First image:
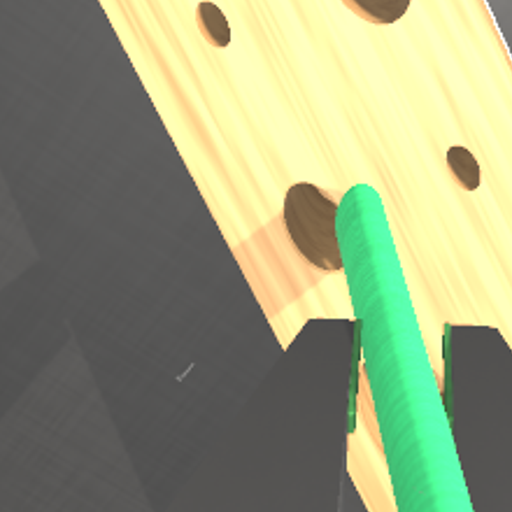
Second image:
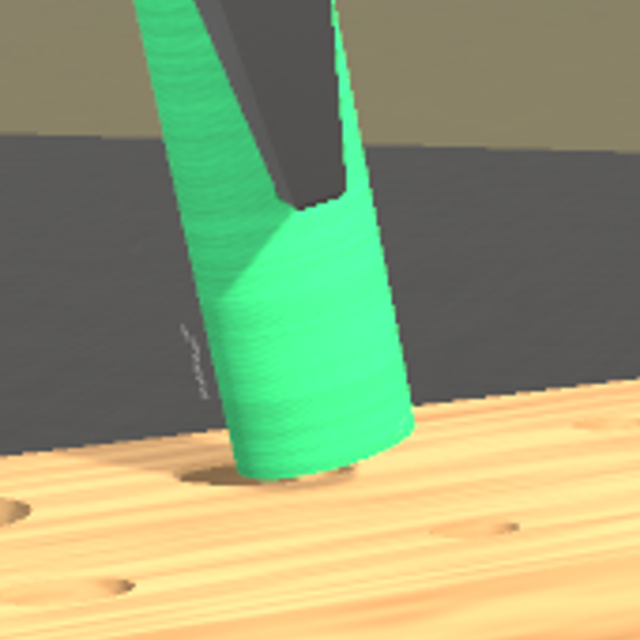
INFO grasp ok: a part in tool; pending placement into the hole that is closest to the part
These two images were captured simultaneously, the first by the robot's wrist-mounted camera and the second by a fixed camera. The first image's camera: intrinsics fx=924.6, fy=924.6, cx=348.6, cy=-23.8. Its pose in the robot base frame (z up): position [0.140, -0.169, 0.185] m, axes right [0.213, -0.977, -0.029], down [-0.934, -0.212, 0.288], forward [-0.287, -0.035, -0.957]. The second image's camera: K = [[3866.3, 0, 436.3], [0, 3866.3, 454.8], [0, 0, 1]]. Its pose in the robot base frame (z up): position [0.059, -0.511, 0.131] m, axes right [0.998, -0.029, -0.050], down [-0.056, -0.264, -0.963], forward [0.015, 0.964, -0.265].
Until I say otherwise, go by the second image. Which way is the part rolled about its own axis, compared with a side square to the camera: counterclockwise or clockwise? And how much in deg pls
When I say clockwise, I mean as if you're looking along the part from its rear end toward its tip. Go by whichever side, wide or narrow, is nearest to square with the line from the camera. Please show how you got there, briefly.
Across its tip, its midline runs from (238, 470) to (413, 422)
Square to the camera, that would run from (236, 465) to (415, 428)
So it's rolled about 8° counterclockwise
=> counterclockwise, 8°

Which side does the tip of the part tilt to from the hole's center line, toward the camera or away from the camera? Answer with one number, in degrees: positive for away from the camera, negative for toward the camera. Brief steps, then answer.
If it were straight, the part would be seen about 79° from end-on
It's seen about 62° from end-on
Its rear end leans 79 - 62 = 17° toward the camera, so its tip points away from the camera
=> 17

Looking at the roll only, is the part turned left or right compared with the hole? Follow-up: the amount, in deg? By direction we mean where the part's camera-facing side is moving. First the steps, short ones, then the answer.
Across its tip, its midline runs from (238, 470) to (413, 422)
Matched to the hole, that would run from (256, 485) to (394, 408)
So it's rolled about 26° left
=> left, 26°

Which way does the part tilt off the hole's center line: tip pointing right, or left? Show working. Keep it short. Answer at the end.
Tip at (326, 446)
20 mm back along its center line: (284, 242)
If it were straight, that would be at (332, 219)
The difference has a component of 48.0 px left
At about 11.72 px/mm, that's 48.0 / 11.72 = 4.1 mm
Its rear end leans asin(4.1 / 20) = 12° that way, so its tip points right
=> right

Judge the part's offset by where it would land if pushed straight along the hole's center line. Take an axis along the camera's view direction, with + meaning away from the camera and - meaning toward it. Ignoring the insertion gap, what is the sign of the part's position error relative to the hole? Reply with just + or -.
-

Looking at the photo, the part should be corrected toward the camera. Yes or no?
No
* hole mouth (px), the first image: (317, 228)
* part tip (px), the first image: (359, 220)
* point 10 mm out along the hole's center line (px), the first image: (310, 255)
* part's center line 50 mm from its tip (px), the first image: (428, 485)
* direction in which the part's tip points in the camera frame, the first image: [-0.16, -0.44, 0.88]
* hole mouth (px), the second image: (266, 469)
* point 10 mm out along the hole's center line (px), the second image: (268, 358)
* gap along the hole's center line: 3.6 mm
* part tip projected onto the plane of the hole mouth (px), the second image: (325, 486)
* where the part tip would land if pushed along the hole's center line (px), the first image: (361, 211)
